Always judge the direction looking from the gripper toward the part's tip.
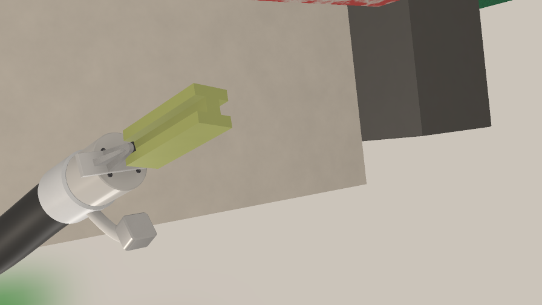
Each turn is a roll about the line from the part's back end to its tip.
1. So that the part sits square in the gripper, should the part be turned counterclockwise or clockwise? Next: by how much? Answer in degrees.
11° clockwise
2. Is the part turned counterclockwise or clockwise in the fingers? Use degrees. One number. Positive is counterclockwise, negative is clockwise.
11
